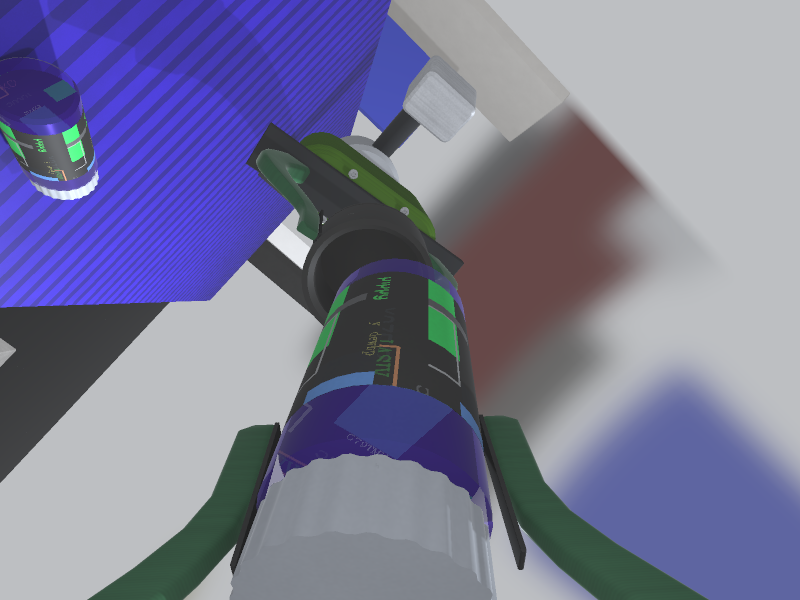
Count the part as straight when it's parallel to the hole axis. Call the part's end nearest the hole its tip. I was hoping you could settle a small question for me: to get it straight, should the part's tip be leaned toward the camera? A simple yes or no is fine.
No
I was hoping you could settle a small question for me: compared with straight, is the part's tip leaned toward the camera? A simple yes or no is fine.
Yes
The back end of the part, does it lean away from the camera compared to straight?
Yes
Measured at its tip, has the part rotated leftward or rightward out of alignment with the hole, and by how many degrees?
Rightward, 6°
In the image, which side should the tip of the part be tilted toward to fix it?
Left
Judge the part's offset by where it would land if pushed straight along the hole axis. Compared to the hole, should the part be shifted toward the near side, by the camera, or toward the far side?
Toward the far side, 2 mm.
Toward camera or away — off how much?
2 mm toward the camera.
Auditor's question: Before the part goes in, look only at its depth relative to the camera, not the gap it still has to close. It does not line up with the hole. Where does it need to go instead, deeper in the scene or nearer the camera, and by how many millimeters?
Deeper in the scene, 2 mm
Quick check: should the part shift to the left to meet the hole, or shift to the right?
It should shift to the left.
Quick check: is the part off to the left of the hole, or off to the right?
It's off to the right.
